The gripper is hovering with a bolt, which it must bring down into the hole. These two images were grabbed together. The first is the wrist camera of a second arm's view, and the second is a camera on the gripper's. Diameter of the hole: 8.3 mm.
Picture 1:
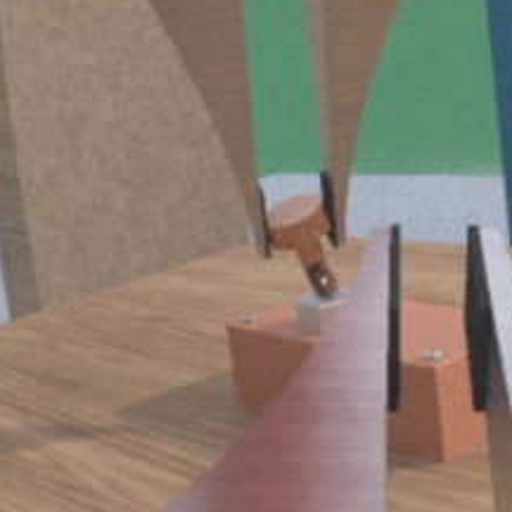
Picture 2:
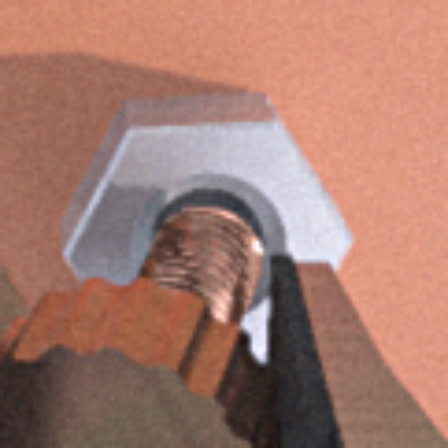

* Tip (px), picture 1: (327, 291)
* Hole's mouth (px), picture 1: (328, 295)
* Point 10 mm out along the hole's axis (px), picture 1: (323, 264)
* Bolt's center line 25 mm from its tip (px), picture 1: (297, 222)
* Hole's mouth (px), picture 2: (208, 249)
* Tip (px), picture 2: (209, 254)
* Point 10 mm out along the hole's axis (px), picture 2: (220, 294)
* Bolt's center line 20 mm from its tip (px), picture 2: (141, 405)
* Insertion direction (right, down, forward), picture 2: [-0.01, -0.18, 0.98]
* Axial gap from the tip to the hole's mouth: 1 mm
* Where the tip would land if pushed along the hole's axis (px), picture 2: (207, 248)
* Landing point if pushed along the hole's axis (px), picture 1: (327, 295)

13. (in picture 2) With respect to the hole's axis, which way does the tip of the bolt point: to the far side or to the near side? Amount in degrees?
Near side, 6.8 deg

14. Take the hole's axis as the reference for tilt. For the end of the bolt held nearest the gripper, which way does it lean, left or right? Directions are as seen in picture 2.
left

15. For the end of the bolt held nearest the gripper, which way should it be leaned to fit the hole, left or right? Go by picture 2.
right

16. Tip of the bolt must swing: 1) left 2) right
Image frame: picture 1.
1

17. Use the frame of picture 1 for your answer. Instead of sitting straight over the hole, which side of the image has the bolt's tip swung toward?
Right
